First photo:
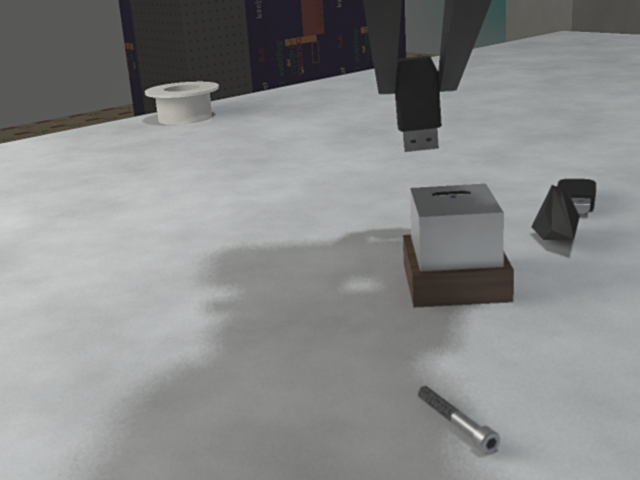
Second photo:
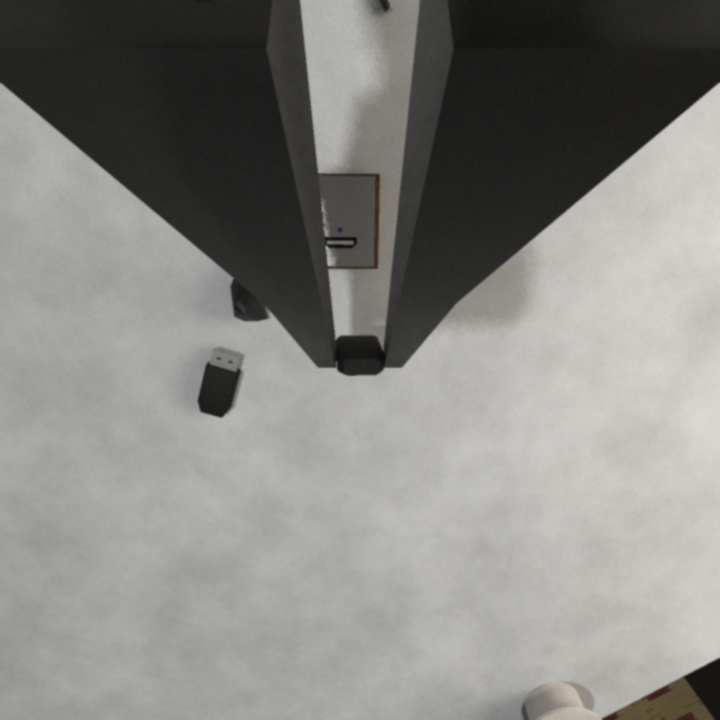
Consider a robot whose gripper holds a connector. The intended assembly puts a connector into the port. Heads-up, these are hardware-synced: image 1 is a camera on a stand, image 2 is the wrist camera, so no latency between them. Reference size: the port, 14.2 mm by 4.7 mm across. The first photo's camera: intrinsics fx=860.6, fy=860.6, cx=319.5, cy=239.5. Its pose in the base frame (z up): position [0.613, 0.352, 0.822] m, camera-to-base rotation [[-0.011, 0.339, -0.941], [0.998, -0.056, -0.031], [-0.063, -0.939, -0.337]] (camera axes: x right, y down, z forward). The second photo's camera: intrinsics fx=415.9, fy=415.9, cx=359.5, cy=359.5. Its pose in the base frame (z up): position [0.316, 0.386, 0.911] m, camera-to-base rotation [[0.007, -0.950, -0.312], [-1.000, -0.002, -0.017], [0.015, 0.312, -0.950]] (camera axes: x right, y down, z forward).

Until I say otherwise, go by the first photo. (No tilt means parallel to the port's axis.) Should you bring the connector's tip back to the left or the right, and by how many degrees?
The left, 3°

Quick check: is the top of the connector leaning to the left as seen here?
Yes.

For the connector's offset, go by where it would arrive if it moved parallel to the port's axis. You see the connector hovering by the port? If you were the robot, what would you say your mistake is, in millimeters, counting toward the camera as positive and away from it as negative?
-39.5 mm

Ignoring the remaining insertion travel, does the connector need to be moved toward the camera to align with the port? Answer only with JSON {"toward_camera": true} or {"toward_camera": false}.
{"toward_camera": true}

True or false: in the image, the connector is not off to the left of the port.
False

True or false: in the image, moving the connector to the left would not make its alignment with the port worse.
False
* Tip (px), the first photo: (421, 149)
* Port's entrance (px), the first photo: (451, 193)
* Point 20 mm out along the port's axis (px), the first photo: (450, 139)
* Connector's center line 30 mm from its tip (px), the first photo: (415, 76)
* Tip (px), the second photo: (356, 339)
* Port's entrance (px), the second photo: (340, 242)
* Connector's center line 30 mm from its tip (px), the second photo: (360, 361)
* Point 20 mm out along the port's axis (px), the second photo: (338, 245)
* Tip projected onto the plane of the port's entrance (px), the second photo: (356, 335)
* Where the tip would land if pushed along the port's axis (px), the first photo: (421, 165)

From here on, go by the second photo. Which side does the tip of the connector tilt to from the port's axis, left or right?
Left
